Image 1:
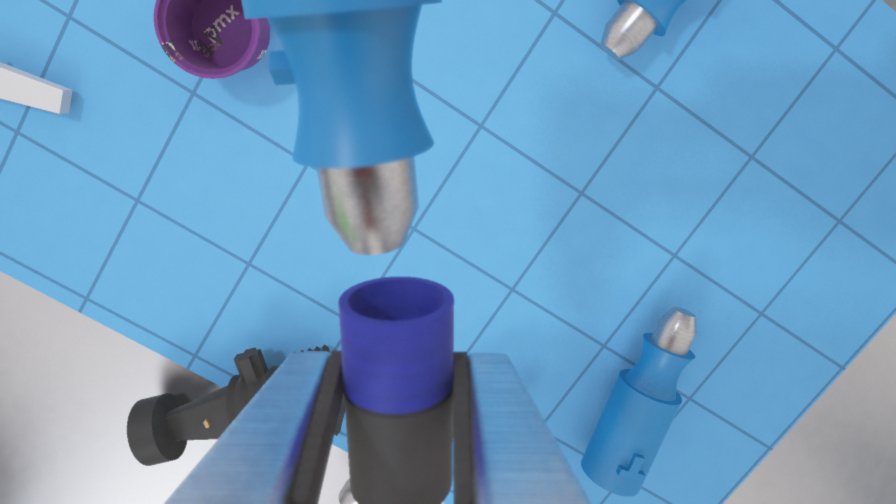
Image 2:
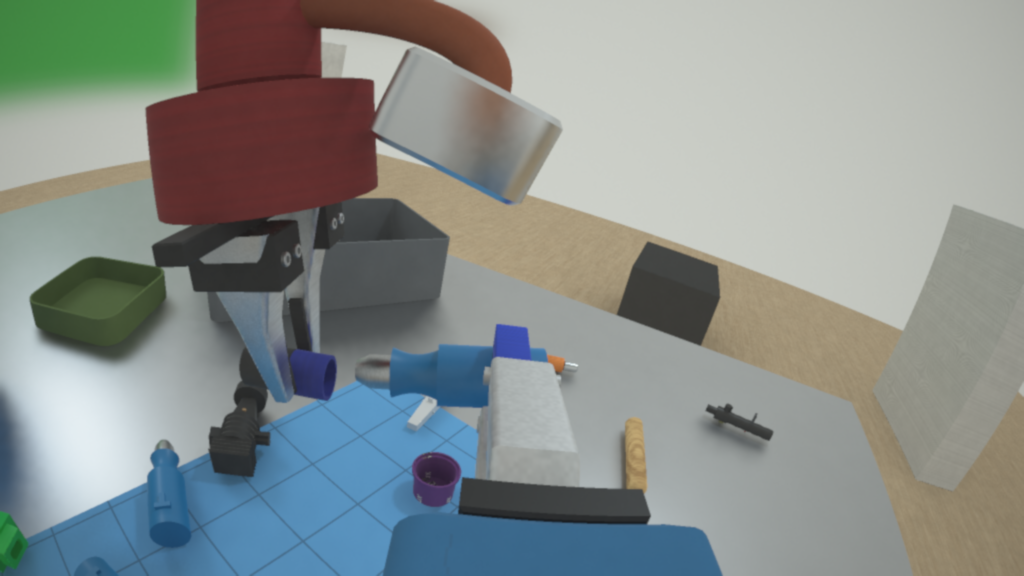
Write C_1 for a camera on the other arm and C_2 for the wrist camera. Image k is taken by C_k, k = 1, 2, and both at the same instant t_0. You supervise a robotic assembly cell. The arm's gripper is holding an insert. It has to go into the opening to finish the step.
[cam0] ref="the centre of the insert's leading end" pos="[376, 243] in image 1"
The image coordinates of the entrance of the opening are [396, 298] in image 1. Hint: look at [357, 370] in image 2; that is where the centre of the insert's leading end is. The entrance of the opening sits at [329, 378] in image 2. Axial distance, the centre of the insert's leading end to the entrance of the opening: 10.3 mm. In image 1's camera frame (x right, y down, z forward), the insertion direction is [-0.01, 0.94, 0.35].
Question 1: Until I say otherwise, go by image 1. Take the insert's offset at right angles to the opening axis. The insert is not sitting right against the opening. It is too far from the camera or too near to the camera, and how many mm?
Too near to the camera, by 3.9 mm.

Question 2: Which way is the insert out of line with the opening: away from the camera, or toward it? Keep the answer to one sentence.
It is out of line toward the camera.

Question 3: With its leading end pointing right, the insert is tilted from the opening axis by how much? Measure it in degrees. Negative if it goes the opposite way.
5

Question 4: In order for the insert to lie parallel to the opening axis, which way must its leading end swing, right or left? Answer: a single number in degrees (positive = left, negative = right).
5

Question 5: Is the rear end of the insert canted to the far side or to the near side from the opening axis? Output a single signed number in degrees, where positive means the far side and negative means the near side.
-2

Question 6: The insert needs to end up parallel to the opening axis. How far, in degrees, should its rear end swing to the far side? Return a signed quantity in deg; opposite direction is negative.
2

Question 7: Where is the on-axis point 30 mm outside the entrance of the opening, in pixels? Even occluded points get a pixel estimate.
[391, 95]

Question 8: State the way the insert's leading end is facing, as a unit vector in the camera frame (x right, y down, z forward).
[0.07, 0.92, 0.39]

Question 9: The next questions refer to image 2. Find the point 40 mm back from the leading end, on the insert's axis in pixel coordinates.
[463, 376]

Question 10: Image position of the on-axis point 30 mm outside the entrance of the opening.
[407, 390]

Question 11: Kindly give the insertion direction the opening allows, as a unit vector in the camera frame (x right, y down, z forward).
[-0.99, -0.13, -0.06]

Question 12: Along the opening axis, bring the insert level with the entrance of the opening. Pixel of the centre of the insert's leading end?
[331, 366]

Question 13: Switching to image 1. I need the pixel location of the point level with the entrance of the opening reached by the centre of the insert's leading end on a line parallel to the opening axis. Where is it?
[379, 310]
